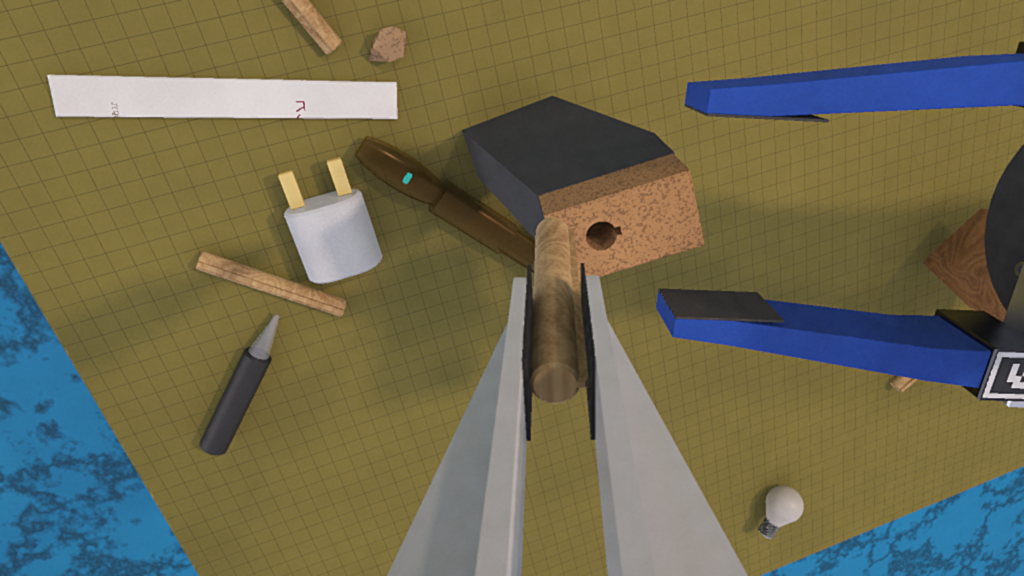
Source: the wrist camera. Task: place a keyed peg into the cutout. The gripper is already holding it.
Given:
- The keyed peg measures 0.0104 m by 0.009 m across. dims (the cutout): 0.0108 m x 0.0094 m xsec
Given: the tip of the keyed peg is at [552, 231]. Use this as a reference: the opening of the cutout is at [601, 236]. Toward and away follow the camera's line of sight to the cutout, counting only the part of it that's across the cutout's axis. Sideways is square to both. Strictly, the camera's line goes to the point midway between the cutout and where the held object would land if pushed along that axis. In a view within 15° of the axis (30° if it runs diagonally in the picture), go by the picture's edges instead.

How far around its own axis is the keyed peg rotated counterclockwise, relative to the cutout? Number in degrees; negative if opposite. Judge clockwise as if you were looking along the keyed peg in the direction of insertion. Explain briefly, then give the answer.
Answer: Across its leading end, its midline runs from [535, 232] to [568, 231]
Matched to the cutout, that would run from [536, 236] to [568, 227]
So it's rolled about 14° clockwise
So: -14
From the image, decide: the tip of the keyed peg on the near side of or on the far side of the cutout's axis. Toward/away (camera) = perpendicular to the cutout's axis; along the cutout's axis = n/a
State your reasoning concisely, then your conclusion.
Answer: Leading end at [552, 231], cutout at [601, 236]
Gap along the axis ≈ 12.5 mm
Pushed straight in, it lands at [547, 215]
Its miss has a component of 37.8 px to the near side
Scale that way ≈ 3.14 px/mm
Offset = 37.8 / 3.14 = 12.0 mm
So: Near side
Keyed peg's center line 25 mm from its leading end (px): [552, 272]
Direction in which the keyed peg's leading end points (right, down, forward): [0.04, -0.45, 0.89]
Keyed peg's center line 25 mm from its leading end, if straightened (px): [563, 270]
